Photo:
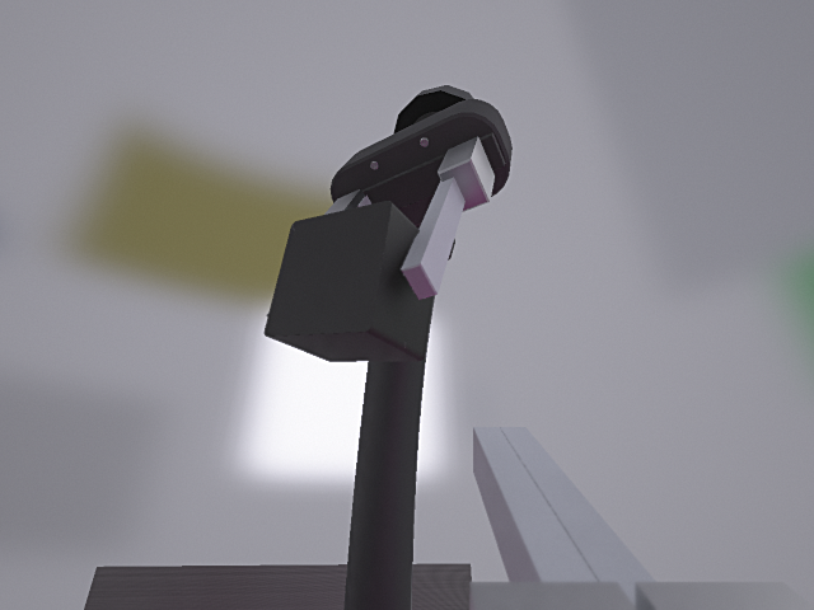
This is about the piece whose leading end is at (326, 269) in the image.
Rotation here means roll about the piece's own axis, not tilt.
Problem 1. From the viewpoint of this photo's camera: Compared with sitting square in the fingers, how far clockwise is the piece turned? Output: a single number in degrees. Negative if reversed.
+12
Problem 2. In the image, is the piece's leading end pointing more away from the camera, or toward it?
Toward
